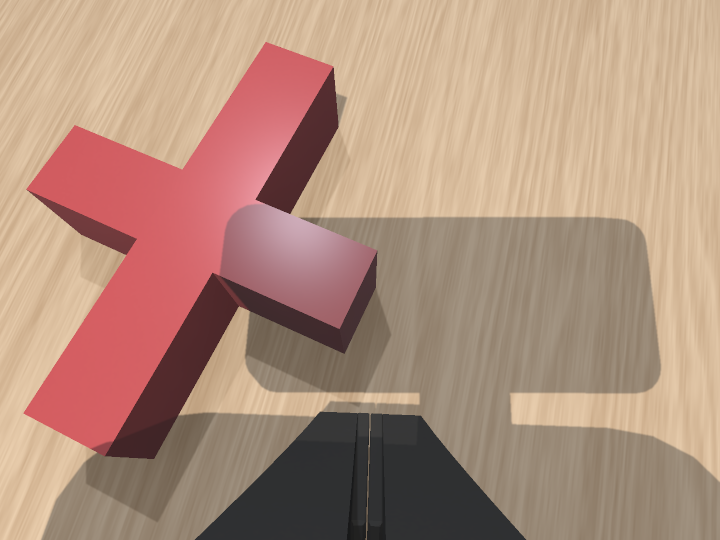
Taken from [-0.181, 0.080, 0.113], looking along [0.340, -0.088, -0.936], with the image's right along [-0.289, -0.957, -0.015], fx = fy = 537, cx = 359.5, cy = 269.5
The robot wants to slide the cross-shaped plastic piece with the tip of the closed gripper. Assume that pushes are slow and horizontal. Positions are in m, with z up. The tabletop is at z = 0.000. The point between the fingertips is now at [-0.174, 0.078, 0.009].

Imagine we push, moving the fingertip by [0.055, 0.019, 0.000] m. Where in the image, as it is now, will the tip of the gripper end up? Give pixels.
[211, 206]

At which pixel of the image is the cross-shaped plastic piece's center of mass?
[212, 241]

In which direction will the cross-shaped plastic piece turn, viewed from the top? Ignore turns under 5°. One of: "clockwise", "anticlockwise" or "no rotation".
anticlockwise

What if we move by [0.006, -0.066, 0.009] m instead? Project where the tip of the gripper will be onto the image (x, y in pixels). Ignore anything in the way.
[696, 283]

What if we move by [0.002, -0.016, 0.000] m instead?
[447, 388]
